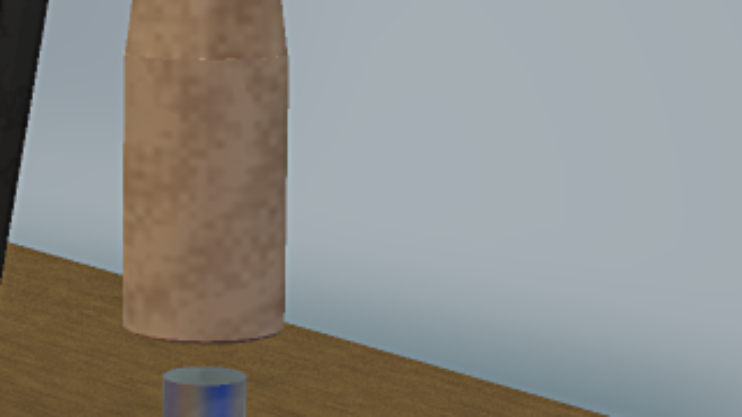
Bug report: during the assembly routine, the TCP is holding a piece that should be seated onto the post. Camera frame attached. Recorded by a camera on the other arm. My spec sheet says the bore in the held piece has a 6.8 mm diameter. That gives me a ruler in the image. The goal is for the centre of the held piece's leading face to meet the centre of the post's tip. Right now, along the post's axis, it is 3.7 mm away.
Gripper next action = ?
It's lined up and straight, so guide it straight on.

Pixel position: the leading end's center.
[203, 328]

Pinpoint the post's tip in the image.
[204, 375]

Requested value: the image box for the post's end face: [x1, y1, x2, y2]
[163, 366, 246, 385]

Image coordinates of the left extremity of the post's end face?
[162, 375]

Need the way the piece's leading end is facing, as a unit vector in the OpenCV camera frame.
[-0.01, 0.99, 0.17]

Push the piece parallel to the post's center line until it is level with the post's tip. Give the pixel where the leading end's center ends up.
[203, 376]
